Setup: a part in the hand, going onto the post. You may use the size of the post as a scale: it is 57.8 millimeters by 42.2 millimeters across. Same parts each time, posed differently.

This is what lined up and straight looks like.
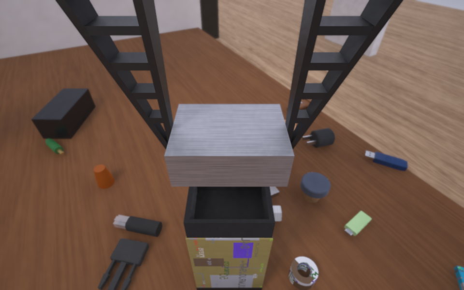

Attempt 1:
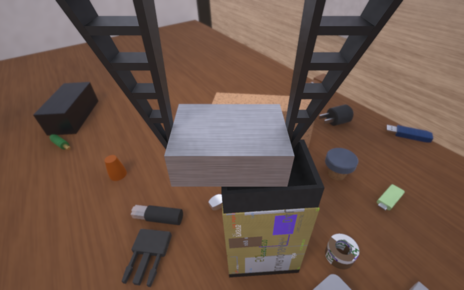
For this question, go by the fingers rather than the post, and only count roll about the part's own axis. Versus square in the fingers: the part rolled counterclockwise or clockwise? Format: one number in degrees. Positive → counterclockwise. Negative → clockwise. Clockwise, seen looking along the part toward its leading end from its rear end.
0
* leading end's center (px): [229, 156]
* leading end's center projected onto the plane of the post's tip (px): [230, 167]
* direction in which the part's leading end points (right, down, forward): [0.00, 0.75, 0.66]

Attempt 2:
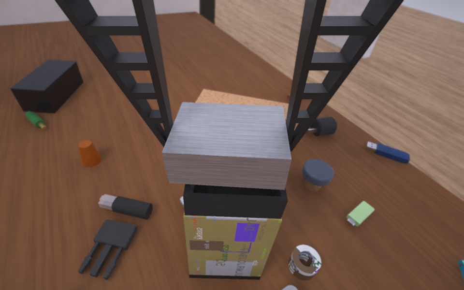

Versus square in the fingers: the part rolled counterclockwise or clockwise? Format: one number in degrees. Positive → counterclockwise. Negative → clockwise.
-4
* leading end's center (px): [229, 156]
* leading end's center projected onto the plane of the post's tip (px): [228, 166]
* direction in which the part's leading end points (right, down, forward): [0.00, 0.75, 0.66]

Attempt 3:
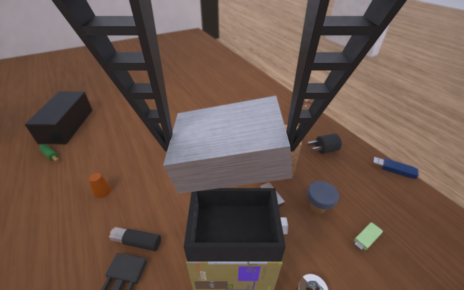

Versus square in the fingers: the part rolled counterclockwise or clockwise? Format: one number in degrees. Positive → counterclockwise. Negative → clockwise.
0
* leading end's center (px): [233, 156]
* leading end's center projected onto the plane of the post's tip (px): [232, 192]
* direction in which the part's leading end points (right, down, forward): [0.20, 0.74, 0.64]

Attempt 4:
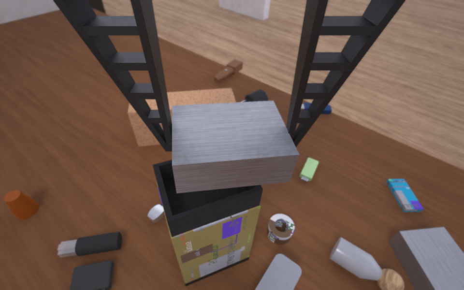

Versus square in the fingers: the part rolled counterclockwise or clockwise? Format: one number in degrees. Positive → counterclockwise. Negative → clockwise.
9
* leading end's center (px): [228, 156]
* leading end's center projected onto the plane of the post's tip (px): [227, 170]
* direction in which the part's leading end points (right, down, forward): [-0.05, 0.71, 0.71]

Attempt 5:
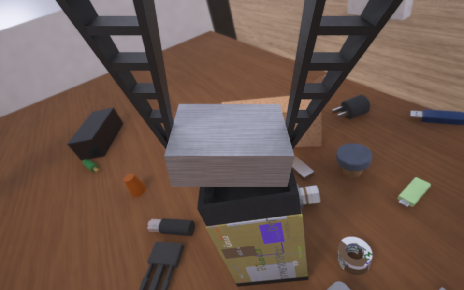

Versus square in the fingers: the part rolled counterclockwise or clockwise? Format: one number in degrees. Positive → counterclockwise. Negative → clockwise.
0
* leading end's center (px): [229, 156]
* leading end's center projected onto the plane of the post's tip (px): [234, 173]
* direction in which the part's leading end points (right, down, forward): [0.00, 0.75, 0.66]

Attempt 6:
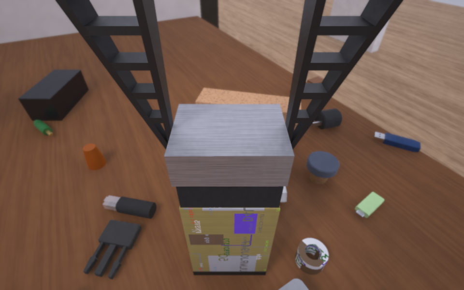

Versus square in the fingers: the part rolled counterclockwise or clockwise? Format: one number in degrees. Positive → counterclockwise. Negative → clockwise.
0
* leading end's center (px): [229, 156]
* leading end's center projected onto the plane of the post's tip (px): [229, 159]
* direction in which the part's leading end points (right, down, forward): [0.00, 0.75, 0.66]
